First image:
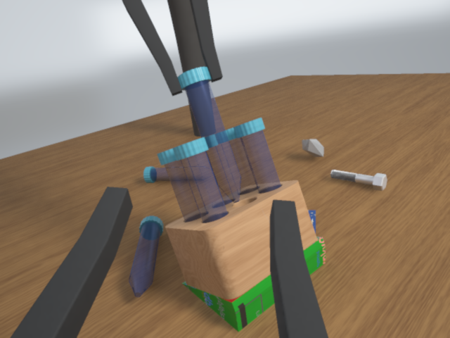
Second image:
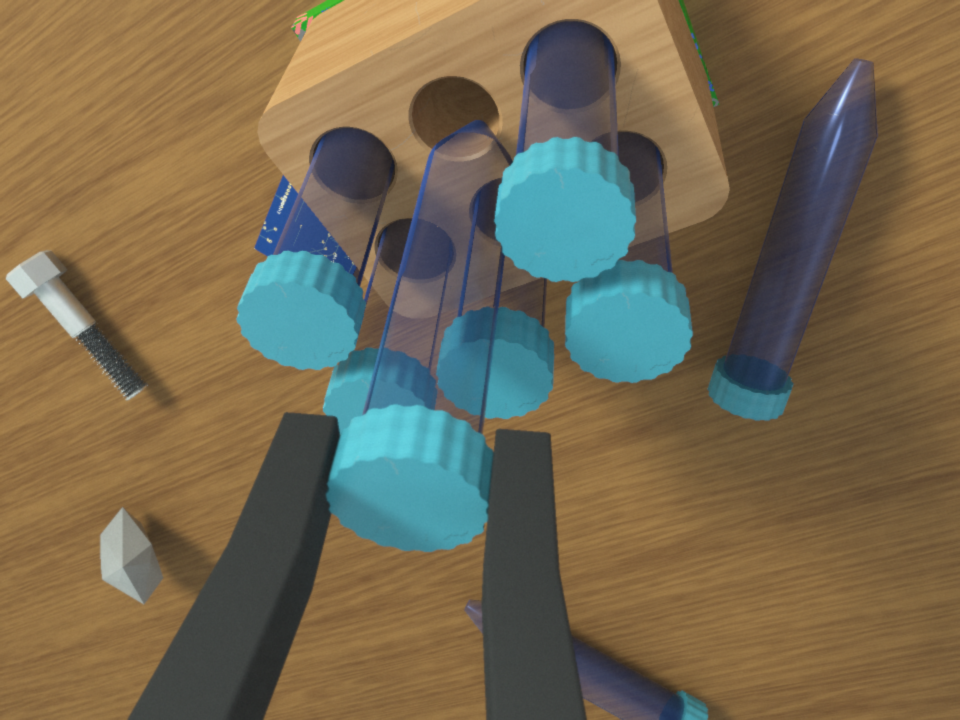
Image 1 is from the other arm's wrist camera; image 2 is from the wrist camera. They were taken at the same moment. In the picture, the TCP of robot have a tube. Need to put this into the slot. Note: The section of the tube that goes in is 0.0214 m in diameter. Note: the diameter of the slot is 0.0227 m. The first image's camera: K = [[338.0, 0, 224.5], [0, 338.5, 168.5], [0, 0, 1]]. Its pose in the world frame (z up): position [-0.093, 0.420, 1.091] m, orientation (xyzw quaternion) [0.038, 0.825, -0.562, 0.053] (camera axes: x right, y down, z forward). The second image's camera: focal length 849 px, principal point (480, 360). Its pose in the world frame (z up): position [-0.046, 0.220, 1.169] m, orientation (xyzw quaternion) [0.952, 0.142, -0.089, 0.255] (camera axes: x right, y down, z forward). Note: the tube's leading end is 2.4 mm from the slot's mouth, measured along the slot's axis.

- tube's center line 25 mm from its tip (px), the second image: (467, 185)
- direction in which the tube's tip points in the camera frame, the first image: [0.32, 0.94, 0.09]
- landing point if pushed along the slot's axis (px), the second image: (479, 124)
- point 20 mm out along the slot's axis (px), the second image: (446, 163)
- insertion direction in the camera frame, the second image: [0.09, -0.71, 0.70]
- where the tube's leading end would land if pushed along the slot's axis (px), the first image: (237, 204)
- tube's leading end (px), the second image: (478, 129)
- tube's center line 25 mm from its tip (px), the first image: (227, 174)
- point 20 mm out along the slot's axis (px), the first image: (236, 180)

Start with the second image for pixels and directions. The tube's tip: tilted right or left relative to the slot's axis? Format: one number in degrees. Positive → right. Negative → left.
0

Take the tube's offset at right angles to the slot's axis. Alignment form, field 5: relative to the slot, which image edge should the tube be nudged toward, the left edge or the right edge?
Left edge
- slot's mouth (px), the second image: (455, 120)
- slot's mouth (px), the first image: (244, 202)

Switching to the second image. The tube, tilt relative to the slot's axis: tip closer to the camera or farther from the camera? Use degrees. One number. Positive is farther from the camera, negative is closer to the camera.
0

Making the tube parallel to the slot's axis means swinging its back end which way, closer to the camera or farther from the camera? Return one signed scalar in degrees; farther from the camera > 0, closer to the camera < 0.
0
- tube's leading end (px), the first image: (236, 201)

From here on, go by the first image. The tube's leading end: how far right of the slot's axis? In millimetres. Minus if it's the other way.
-6.3
